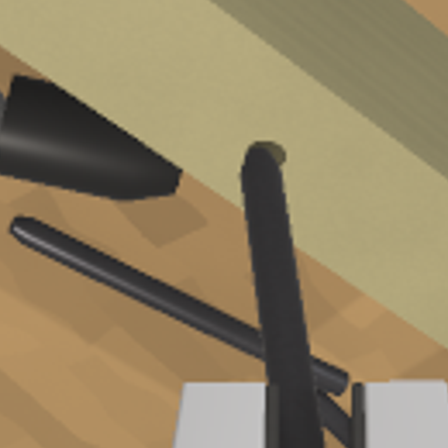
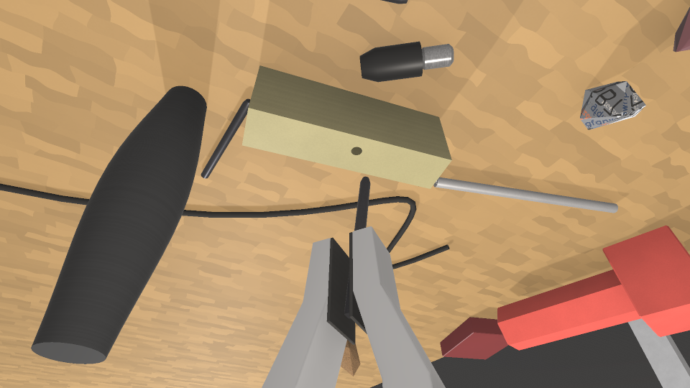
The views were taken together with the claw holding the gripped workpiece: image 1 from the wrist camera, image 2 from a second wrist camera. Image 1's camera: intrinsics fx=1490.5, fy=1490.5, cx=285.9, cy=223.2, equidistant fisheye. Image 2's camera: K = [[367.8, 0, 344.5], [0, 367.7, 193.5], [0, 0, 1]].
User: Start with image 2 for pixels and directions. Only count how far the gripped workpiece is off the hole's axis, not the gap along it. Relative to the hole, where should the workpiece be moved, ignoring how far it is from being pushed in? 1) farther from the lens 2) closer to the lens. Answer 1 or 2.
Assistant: 2
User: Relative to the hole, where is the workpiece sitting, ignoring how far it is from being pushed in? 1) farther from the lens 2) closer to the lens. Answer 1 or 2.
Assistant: 1
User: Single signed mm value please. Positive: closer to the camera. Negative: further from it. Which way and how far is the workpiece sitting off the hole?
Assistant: -8
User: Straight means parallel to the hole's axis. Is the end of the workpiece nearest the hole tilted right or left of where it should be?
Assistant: right
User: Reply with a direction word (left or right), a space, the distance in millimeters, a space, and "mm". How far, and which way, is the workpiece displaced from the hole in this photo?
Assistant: right 3 mm
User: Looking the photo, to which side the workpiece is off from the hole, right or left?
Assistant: Right
